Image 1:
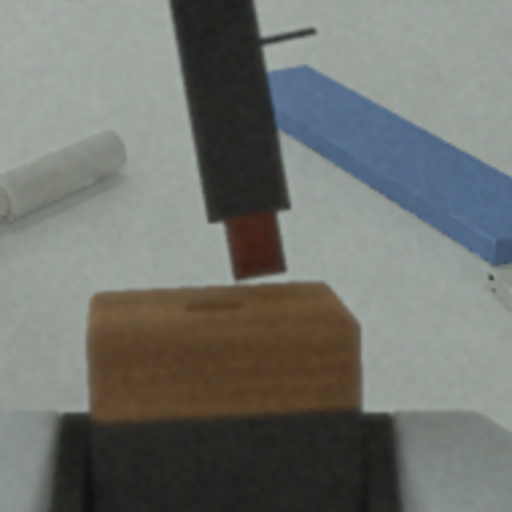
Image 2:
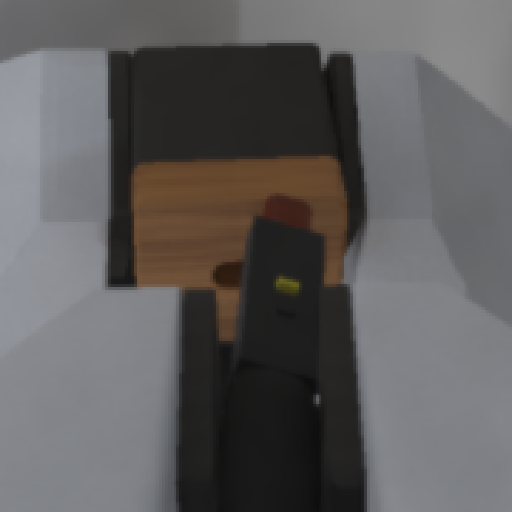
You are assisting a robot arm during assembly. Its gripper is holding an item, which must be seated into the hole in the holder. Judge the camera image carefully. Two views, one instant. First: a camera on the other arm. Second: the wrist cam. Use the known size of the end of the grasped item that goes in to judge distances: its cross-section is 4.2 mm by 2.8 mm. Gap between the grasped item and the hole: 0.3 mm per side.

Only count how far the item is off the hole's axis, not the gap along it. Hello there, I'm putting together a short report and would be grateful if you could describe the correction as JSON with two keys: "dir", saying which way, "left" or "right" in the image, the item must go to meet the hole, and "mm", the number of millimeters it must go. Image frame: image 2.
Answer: {"dir": "left", "mm": 4.8}

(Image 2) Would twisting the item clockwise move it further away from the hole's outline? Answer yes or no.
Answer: Yes

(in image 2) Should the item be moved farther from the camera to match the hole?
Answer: Yes

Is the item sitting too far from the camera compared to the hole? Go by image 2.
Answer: No

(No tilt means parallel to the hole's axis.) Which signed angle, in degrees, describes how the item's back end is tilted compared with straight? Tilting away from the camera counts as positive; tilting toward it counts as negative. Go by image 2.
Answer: -12°

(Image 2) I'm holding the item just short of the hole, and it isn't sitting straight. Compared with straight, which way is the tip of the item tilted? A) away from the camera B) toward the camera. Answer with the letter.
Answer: A

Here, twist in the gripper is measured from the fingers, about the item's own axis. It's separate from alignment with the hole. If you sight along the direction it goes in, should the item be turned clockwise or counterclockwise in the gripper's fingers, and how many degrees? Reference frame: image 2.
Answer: Counterclockwise, 18 degrees

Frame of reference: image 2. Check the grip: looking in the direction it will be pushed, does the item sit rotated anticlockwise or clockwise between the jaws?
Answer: It sits rotated clockwise between the jaws.

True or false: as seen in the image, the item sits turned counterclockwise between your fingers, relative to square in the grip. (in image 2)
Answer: False

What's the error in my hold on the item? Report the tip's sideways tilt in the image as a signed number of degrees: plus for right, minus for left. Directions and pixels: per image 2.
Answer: 6°

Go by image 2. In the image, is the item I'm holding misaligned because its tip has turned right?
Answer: Yes

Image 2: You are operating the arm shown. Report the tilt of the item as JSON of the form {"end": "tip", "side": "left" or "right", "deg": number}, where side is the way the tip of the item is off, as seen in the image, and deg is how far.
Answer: {"end": "tip", "side": "right", "deg": 6}
